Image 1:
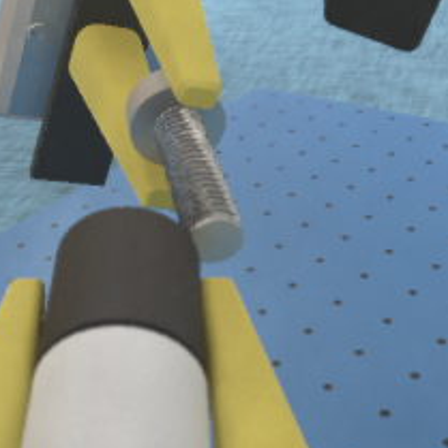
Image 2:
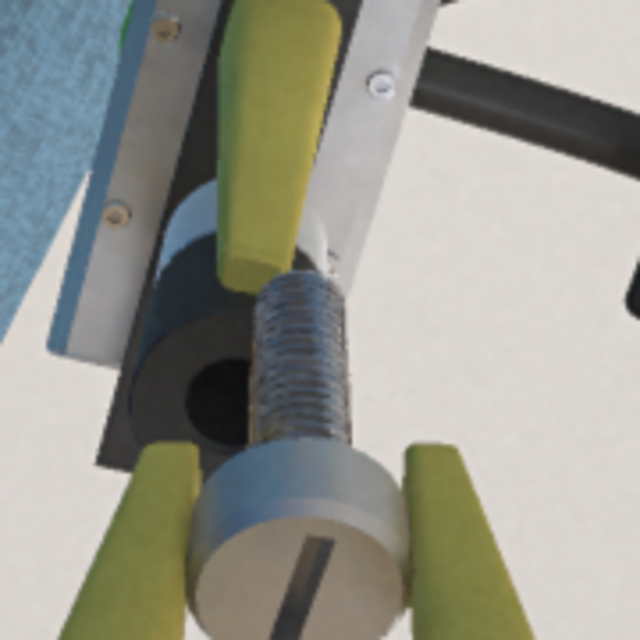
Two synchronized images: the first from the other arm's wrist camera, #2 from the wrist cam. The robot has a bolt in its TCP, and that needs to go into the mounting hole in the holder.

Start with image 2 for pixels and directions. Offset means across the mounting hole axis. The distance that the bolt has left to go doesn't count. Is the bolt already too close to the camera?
Yes
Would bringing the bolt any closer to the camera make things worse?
Yes
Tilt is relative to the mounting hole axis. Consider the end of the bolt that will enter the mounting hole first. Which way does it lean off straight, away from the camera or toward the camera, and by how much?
Toward the camera, 10.6°
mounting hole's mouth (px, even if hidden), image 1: (128, 262)
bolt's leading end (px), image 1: (216, 241)
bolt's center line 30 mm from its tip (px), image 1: (180, 132)
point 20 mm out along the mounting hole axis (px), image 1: (132, 186)
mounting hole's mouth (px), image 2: (232, 406)
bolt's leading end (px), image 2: (300, 305)
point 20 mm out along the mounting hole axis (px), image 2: (224, 512)
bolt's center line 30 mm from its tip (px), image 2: (300, 509)
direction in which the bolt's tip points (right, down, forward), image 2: [-0.06, -0.39, 0.92]
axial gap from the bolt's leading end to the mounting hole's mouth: 0.9 mm
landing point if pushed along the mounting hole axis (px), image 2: (300, 301)
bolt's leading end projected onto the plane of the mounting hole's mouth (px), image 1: (216, 245)
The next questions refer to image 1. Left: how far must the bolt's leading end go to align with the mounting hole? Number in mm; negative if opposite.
14.1
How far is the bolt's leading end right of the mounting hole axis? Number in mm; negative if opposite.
14.1
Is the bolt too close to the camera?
Yes.
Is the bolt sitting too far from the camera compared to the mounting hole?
No
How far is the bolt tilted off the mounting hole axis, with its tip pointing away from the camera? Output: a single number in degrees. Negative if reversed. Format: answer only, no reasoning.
2.8
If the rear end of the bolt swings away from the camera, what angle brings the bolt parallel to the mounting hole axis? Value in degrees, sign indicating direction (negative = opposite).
2.8
